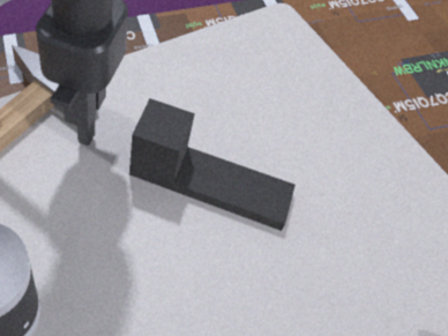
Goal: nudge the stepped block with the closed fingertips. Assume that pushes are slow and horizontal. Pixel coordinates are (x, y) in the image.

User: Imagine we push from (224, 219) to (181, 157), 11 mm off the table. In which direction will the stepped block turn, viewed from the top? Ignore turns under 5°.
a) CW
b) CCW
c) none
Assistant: b
